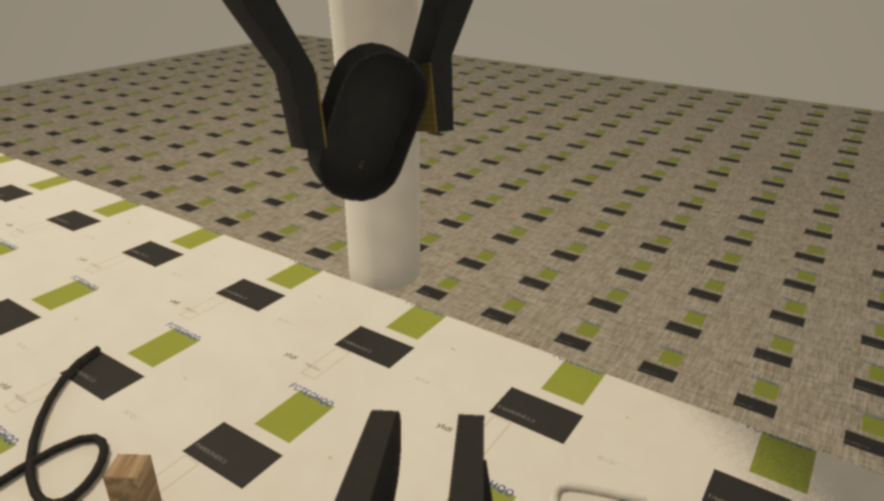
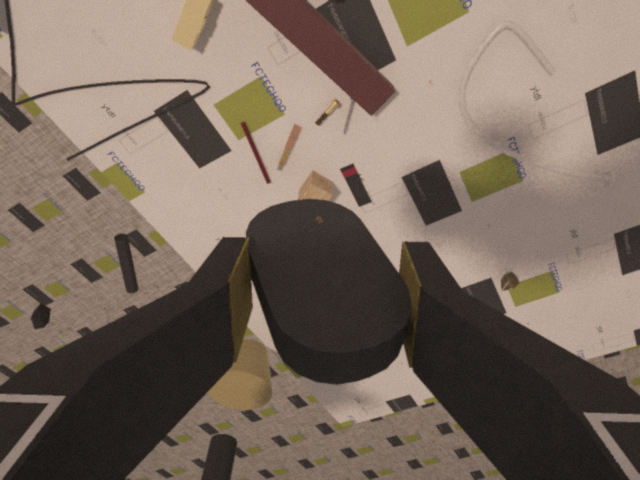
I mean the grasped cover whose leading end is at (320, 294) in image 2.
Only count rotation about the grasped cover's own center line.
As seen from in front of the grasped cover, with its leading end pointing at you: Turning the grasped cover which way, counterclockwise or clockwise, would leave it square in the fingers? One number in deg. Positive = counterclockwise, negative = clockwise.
22

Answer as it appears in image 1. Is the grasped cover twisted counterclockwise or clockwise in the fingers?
clockwise

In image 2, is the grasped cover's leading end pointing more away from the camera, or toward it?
away

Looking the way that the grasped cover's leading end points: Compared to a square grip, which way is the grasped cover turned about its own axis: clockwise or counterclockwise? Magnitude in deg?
22 deg counterclockwise
